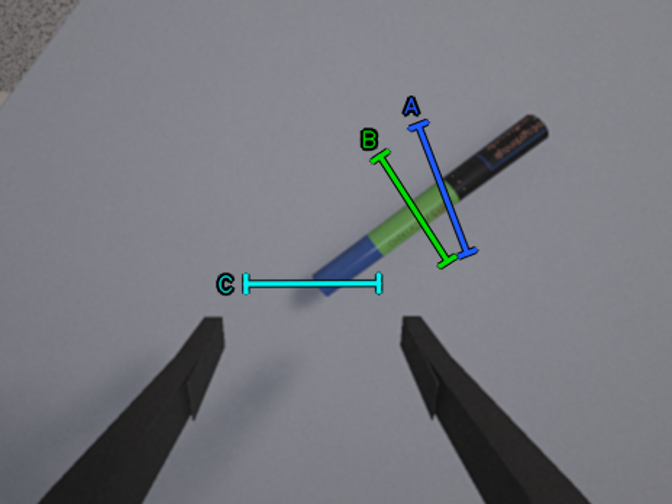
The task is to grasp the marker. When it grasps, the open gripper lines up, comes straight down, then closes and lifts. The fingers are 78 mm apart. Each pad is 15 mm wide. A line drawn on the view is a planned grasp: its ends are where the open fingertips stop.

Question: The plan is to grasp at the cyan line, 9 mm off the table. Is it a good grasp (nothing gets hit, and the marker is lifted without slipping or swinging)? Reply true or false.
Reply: false
